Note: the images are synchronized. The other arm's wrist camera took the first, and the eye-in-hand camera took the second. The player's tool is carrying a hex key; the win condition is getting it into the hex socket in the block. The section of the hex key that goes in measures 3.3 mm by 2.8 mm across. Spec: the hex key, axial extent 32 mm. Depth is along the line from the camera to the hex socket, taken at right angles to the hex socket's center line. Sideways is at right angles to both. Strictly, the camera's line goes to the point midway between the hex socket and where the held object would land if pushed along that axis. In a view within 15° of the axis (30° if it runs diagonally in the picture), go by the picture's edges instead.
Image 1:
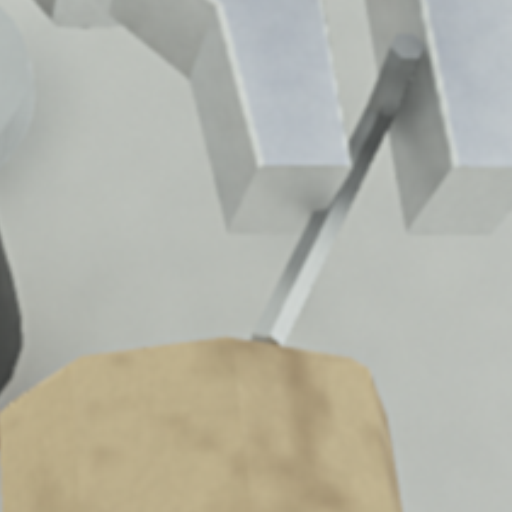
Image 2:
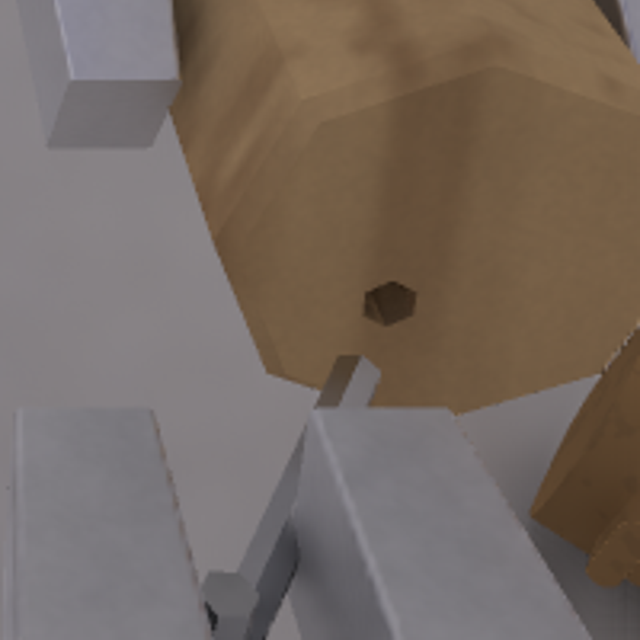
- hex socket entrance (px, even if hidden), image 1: (230, 417)
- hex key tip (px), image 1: (265, 345)
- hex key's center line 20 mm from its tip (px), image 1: (344, 185)
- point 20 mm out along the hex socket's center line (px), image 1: (207, 213)
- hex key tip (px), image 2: (358, 369)
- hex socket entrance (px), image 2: (389, 304)
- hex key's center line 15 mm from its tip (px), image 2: (287, 526)
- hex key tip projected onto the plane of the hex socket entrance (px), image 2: (332, 304)
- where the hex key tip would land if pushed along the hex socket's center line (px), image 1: (274, 417)
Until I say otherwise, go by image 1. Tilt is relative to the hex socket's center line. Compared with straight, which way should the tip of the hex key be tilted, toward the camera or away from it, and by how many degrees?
Away from the camera, 14°
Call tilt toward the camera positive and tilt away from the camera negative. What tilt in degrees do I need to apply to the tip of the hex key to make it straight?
-14°
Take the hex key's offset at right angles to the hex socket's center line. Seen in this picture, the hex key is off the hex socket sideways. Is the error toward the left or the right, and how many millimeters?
Toward the right, 4 mm
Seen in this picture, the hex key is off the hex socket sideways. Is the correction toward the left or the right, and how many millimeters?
Toward the left, 4 mm
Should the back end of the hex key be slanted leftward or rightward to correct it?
It should be slanted leftward.
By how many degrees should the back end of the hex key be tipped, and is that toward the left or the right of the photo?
28°, toward the left.
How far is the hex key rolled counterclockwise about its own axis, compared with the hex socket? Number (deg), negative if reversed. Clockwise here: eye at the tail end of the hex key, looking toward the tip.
-3
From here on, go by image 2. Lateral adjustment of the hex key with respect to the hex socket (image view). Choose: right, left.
Right
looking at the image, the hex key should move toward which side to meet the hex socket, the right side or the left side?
the right side
